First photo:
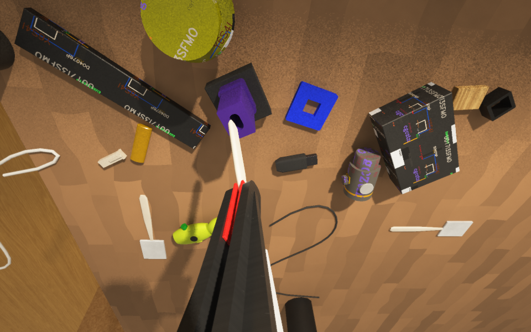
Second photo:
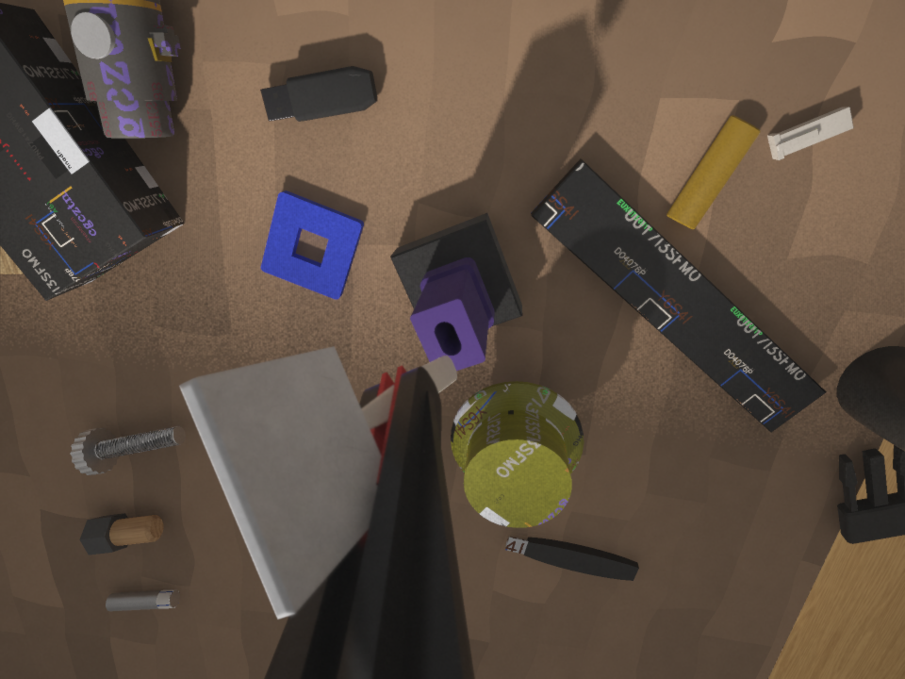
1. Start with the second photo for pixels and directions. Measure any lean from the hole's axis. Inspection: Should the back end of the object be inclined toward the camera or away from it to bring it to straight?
The back end should be inclined 16° away from the camera.
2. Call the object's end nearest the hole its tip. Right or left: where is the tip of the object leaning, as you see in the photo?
right
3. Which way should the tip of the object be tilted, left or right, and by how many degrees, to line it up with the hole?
Left, 11 degrees
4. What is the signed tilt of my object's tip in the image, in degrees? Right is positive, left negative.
11°
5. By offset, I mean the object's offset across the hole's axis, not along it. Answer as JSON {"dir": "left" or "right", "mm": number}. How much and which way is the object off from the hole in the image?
{"dir": "right", "mm": 3.4}
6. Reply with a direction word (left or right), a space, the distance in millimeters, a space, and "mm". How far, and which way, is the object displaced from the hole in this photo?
right 3.4 mm
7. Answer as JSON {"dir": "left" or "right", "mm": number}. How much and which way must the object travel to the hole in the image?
{"dir": "left", "mm": 3.4}
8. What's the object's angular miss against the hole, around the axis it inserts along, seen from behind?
5 degrees counterclockwise
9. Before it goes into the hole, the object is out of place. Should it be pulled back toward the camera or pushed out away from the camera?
Pulled back
